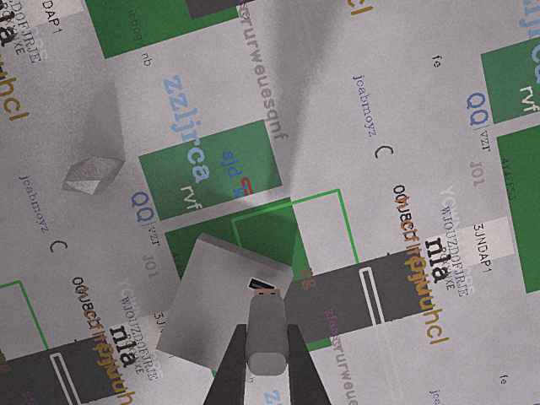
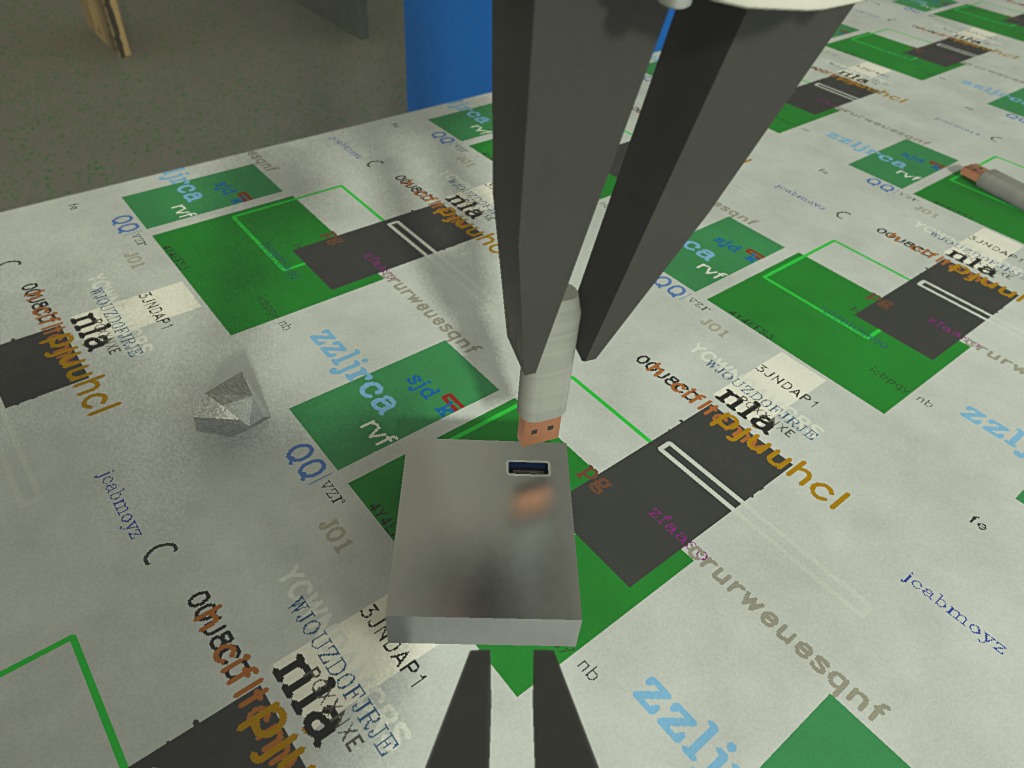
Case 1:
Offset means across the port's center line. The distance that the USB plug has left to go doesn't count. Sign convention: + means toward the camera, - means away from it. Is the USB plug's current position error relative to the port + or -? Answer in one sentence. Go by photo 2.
The error is -.
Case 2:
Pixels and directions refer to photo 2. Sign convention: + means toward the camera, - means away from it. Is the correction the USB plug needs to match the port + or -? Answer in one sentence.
The correction is +.
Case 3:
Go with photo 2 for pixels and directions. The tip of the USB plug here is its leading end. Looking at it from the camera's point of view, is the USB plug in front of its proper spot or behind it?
behind
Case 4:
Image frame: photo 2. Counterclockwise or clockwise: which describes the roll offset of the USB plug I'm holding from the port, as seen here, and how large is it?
Counterclockwise, 22°.
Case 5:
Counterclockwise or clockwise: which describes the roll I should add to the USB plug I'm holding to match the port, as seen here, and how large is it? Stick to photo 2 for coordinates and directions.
Clockwise, 22°.
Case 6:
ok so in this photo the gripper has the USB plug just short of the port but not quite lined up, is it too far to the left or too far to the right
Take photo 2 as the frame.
too far to the right
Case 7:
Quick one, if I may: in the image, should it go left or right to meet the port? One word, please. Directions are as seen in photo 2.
left
